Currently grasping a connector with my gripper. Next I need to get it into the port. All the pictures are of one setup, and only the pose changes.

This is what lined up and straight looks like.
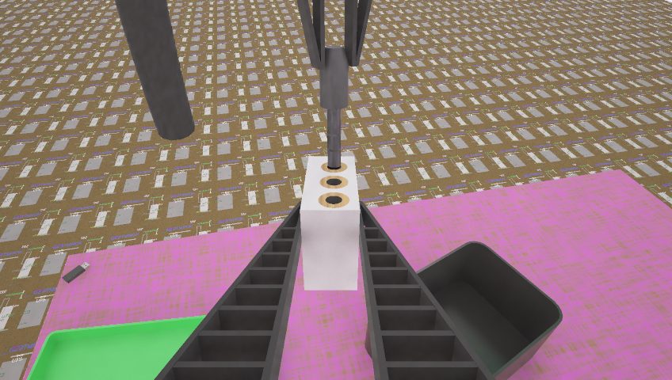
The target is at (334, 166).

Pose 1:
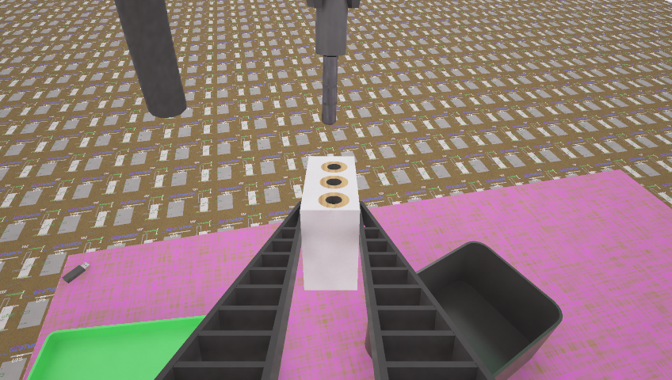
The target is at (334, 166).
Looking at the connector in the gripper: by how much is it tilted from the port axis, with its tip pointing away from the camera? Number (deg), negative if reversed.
+0.9
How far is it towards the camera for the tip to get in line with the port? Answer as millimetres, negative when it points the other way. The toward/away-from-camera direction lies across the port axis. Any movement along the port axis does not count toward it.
-2.3
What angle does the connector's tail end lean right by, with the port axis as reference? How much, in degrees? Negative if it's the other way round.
+2.0
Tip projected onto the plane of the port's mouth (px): (329, 168)

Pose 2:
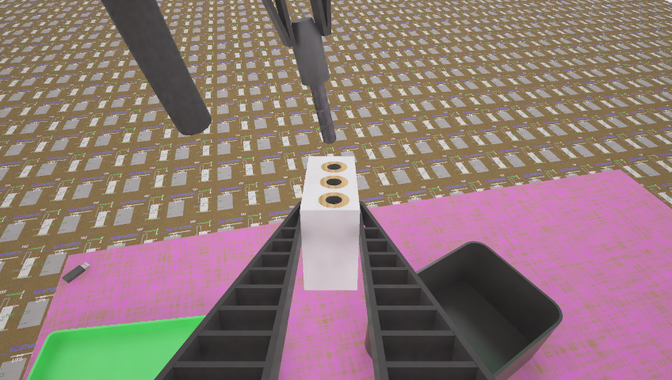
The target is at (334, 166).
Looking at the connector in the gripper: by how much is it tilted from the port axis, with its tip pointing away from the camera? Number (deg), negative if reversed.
+5.6
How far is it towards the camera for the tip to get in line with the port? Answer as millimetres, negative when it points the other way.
+2.5
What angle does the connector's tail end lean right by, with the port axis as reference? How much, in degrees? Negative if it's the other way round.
-11.6
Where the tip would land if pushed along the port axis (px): (330, 164)

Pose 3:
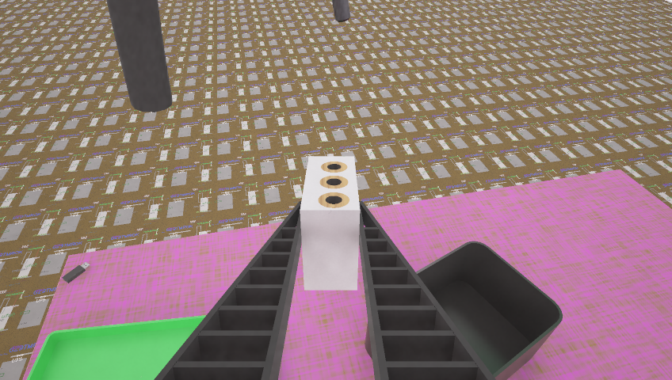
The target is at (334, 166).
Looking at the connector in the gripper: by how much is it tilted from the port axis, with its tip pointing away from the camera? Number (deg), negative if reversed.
+10.3
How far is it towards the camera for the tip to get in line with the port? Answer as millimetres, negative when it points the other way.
+1.5
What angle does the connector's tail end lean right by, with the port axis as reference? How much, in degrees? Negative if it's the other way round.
-10.6
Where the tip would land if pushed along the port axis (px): (342, 165)

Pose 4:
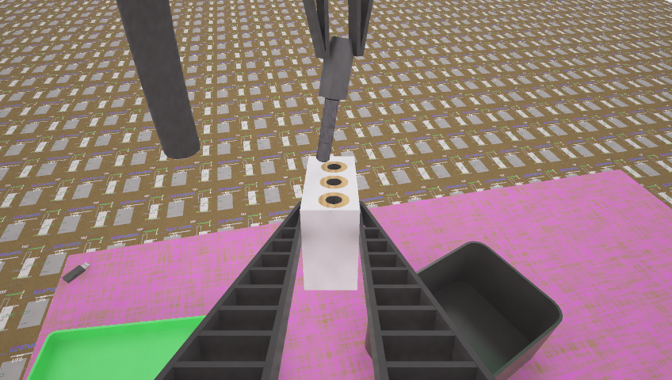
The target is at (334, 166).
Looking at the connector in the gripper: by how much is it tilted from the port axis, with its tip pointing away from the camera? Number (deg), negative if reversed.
-5.2
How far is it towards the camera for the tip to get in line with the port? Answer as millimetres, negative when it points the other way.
-2.8
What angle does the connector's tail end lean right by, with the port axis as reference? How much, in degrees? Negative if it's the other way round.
+9.3
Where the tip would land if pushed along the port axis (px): (322, 169)

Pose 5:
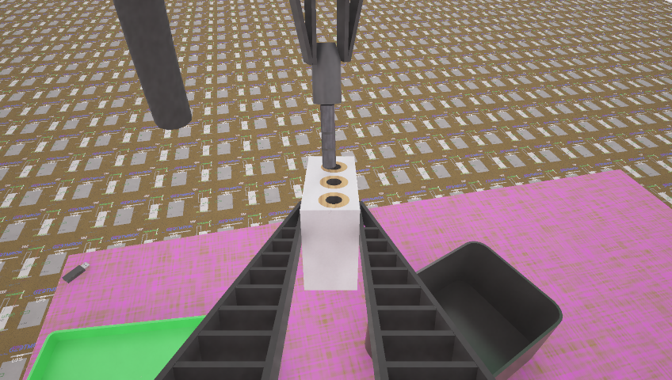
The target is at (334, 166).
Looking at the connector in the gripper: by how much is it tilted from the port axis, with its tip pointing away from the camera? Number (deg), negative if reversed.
-7.8
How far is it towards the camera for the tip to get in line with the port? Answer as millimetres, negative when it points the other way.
-5.7
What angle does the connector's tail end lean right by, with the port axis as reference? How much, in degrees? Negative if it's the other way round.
-1.2
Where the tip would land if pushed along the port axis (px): (329, 172)

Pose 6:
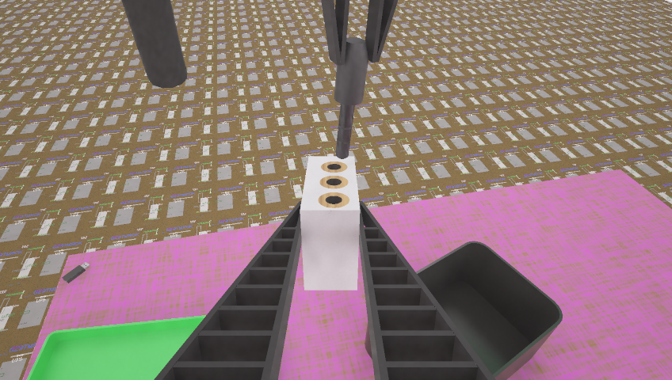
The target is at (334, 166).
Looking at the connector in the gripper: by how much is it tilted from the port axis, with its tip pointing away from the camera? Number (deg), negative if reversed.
+10.7
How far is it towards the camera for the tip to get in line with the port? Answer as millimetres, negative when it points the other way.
+1.5
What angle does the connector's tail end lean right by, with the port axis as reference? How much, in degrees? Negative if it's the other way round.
+5.0
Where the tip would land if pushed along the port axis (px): (341, 165)

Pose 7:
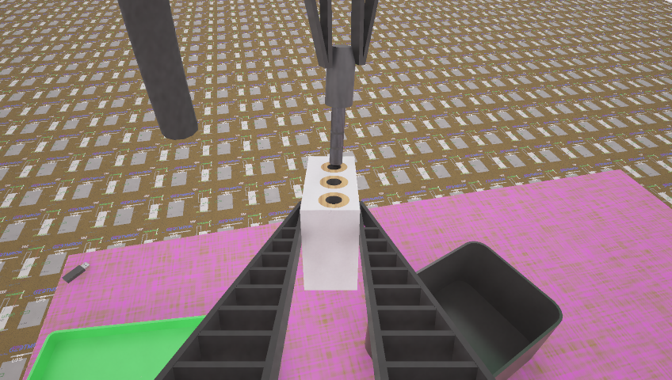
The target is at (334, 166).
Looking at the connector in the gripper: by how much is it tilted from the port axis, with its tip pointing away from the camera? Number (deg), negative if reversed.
+0.5
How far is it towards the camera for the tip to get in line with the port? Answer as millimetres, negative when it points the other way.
+2.0
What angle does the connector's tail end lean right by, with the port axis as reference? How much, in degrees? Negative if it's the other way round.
+2.7
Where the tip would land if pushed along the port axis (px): (335, 165)
